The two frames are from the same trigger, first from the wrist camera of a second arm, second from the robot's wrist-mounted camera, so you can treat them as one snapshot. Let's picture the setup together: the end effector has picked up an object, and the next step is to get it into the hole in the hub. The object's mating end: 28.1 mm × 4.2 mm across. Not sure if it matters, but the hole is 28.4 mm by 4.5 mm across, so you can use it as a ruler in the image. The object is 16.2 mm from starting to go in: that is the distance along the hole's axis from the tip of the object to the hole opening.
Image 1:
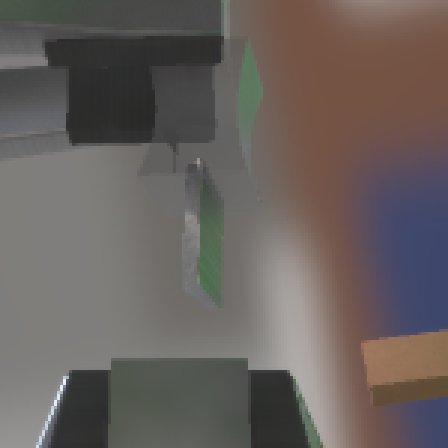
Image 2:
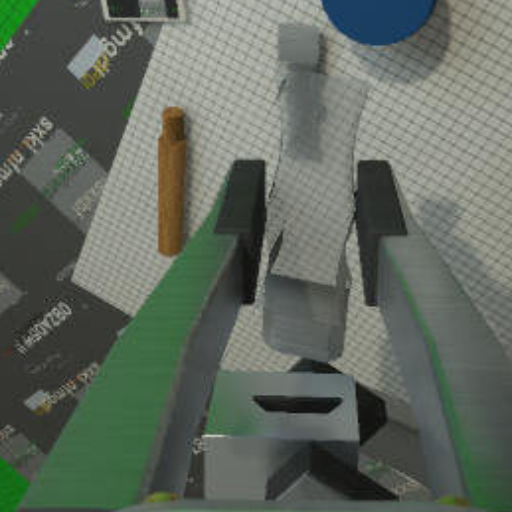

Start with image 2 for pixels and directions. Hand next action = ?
Swing the object's tail end 2° to the left, pivoting on its tip. Turn it 12° anticlockwise, as seen from its tail end. Shift the object 5 mm toward the viewer. Then guide it straight in.
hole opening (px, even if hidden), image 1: [176, 374]
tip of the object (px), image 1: [201, 297]
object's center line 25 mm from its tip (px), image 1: [204, 186]
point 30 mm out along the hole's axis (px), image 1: [176, 236]
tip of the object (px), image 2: [300, 352]
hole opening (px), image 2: [297, 404]
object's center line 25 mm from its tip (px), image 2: [305, 287]
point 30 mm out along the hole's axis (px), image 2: [300, 329]
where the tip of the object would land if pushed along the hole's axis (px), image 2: [298, 390]
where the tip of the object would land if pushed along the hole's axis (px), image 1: [202, 374]
